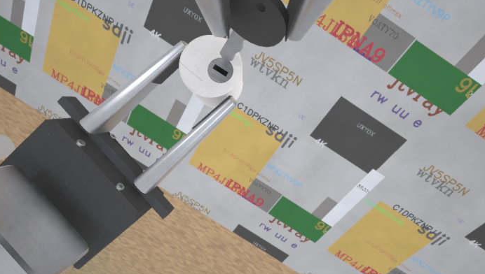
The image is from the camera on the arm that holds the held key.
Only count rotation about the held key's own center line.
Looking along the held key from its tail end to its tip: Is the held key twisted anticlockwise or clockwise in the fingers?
clockwise

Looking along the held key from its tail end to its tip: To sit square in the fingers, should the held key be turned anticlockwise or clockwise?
anticlockwise

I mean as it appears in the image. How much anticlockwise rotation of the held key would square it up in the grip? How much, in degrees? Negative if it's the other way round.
27

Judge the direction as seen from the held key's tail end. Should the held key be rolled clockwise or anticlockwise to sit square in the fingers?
anticlockwise
